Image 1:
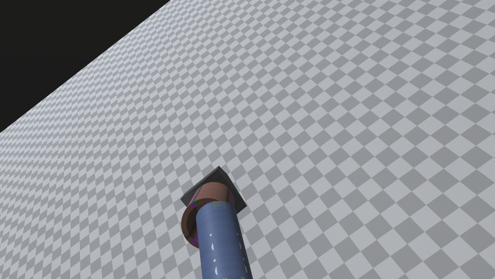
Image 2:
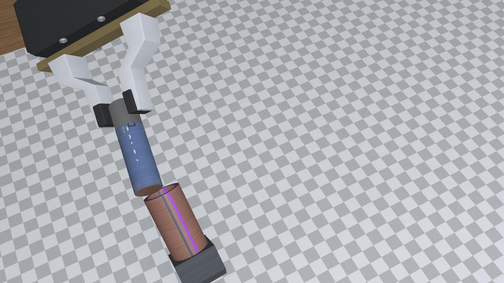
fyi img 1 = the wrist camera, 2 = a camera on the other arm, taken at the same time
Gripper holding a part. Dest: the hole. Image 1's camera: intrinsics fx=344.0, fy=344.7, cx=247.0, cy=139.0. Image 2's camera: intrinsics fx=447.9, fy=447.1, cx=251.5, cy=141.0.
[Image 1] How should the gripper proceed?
Tilt the part's tail end 16.7 degrees left and 25.1 degrees towards the camera, pivoting on its tip. Shift the part 3.0 mm left and 5.9 mm away from the camera. Then guide it straight in.
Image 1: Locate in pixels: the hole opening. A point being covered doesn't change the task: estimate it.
(207, 224)
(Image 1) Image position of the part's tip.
(216, 216)
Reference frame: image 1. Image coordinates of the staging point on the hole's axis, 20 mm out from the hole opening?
(203, 238)
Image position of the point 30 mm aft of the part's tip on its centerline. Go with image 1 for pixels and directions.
(226, 270)
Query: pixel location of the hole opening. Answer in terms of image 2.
(161, 191)
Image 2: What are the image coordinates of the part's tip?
(149, 190)
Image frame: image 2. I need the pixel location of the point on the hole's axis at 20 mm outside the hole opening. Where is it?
(147, 164)
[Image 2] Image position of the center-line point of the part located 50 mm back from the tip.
(127, 123)
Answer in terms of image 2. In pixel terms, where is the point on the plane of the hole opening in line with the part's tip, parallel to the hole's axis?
(152, 196)
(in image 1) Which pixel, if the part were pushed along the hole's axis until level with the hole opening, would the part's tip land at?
(216, 213)
